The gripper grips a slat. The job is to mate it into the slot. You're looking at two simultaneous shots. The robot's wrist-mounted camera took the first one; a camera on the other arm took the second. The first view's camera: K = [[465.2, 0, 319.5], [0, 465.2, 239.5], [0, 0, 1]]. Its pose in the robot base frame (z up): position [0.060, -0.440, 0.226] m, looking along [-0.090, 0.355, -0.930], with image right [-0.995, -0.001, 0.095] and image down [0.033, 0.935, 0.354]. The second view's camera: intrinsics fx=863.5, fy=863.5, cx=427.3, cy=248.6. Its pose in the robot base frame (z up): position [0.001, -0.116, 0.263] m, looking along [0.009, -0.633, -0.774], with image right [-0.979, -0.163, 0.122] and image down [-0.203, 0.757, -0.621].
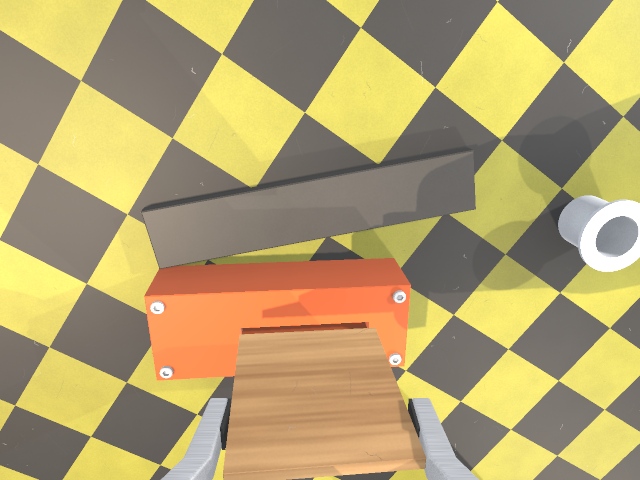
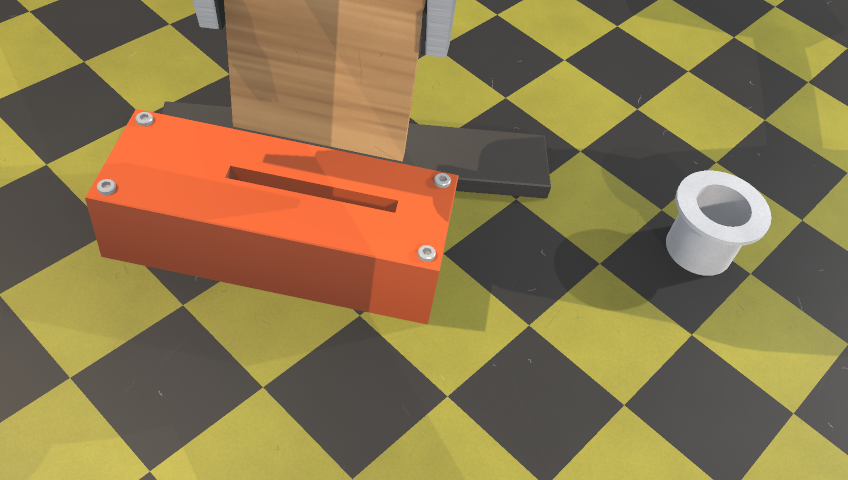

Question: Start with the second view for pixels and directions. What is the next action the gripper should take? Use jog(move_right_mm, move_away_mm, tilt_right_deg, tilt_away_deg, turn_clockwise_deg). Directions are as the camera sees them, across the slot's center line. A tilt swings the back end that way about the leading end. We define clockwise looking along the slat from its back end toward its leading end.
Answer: jog(-1.9, -7.8, 0, 0, 0)
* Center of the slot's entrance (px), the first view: (305, 330)
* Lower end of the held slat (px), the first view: (308, 334)
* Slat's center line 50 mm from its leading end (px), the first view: (319, 414)
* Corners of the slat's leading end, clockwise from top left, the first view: (239, 334), (375, 327), (375, 335), (240, 342)
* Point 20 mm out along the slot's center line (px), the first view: (308, 354)
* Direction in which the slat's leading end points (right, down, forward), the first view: [-0.10, -0.35, 0.93]
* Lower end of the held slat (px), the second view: (319, 140)
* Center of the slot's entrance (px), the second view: (312, 189)
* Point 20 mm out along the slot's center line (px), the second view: (313, 149)
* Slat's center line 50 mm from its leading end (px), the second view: (323, 21)
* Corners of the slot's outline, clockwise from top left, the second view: (230, 165), (398, 200), (395, 212), (224, 177)
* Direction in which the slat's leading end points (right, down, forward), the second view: [-0.12, 0.62, 0.77]
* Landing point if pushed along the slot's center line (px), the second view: (318, 173)
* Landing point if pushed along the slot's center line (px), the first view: (305, 315)
